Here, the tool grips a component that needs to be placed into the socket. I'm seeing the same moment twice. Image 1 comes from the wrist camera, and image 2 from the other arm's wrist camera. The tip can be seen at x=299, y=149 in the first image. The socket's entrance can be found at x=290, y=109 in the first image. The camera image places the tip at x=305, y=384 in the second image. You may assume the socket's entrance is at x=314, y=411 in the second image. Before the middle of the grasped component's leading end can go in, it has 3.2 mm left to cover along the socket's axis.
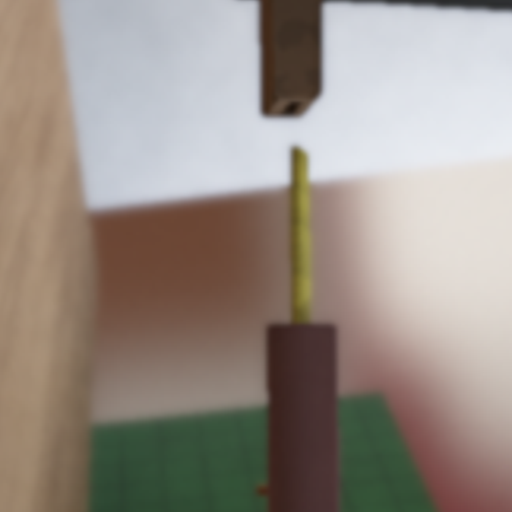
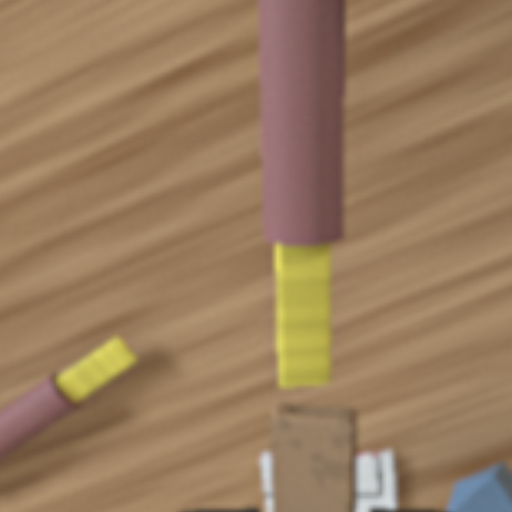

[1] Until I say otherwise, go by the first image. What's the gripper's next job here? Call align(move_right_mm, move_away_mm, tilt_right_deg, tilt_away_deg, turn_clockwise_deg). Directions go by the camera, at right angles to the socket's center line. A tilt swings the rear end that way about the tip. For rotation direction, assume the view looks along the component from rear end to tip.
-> align(-0.7, -0.9, 0, 0, 21)
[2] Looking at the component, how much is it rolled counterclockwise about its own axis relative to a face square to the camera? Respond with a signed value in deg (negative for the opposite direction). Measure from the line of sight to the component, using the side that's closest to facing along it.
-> 10
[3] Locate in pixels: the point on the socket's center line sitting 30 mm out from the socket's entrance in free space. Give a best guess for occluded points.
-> x=294, y=471
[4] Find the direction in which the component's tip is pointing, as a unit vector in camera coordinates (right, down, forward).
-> [0.00, -1.00, 0.08]
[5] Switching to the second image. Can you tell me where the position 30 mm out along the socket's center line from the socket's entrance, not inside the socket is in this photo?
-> x=313, y=101
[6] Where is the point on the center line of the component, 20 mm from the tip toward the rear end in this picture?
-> x=303, y=180
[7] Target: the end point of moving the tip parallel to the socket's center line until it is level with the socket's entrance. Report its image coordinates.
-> x=305, y=414
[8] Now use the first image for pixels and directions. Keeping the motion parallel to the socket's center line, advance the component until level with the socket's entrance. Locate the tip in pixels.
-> x=298, y=111
